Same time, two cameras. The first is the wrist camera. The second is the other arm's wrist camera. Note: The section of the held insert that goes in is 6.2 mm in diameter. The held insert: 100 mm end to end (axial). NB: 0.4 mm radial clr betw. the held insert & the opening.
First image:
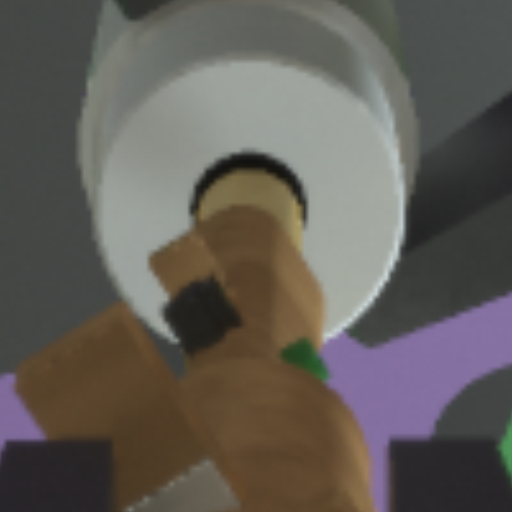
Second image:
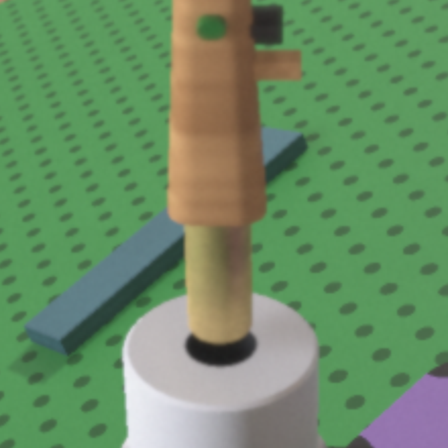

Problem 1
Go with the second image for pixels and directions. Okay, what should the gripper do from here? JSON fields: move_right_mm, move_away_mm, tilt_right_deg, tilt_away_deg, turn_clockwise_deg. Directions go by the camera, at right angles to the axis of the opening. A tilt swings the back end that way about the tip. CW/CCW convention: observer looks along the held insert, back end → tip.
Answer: {"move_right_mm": 0.0, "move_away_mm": 0.0, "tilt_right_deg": 0, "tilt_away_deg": 0, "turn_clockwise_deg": 0}
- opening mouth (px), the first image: (248, 209)
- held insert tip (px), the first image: (248, 220)
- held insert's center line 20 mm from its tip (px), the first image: (249, 322)
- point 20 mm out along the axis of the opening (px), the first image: (249, 309)
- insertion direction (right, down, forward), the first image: [0.01, -0.08, 1.00]
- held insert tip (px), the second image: (220, 324)
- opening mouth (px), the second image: (220, 344)
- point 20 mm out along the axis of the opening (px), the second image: (216, 163)
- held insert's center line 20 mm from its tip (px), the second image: (215, 140)
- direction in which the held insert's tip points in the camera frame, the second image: [0.02, 0.90, 0.44]
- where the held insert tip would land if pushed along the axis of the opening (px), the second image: (220, 344)
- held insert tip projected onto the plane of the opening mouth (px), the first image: (248, 209)
